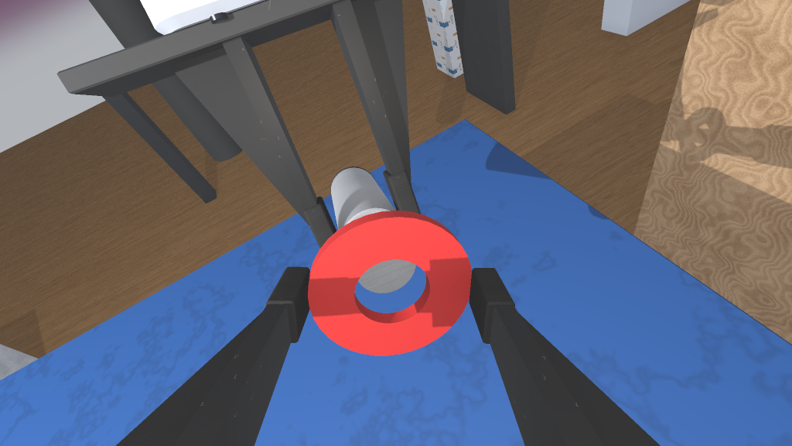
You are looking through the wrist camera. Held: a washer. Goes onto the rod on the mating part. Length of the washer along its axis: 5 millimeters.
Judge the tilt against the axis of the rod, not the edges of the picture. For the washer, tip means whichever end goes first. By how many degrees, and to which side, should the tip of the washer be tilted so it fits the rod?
5° to the left

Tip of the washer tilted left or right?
Right

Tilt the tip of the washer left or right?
Left

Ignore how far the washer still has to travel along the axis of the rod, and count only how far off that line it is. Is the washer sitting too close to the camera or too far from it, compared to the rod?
Too far

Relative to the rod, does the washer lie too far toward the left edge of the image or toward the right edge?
It lies too far toward the left edge.

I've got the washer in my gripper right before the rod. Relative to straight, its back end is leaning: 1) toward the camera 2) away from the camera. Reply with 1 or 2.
2
